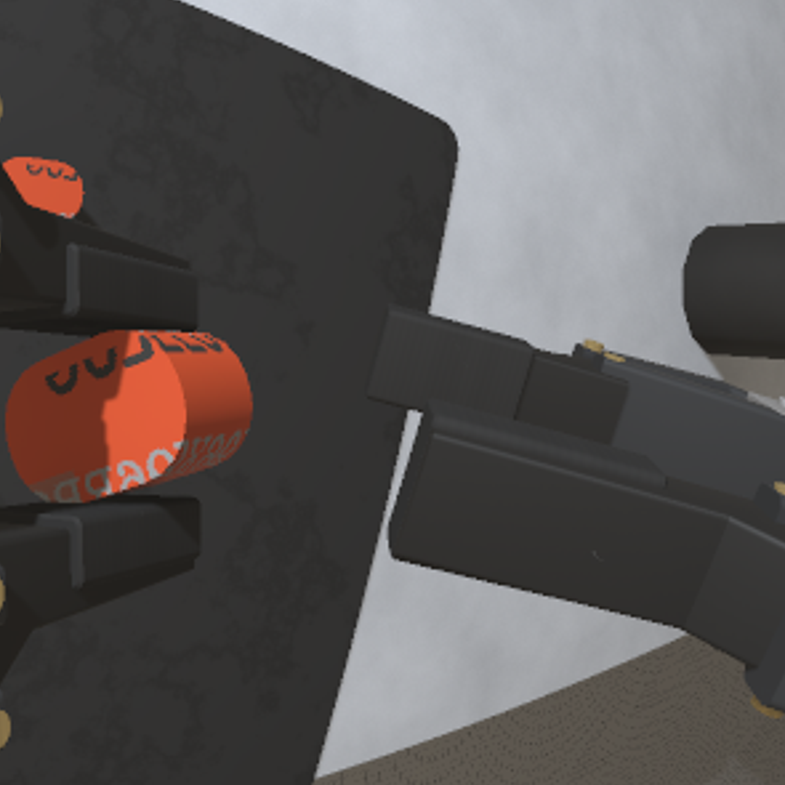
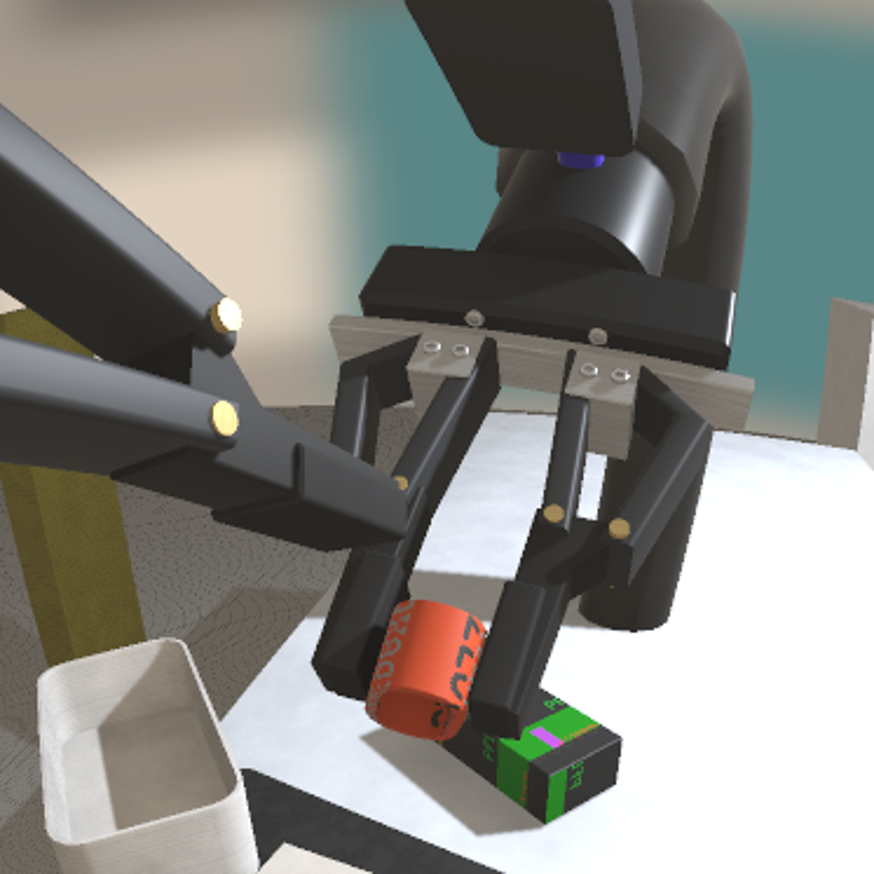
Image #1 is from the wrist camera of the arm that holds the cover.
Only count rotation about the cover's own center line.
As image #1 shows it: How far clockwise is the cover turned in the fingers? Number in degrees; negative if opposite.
-17

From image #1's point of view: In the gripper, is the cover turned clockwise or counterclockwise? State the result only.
counterclockwise
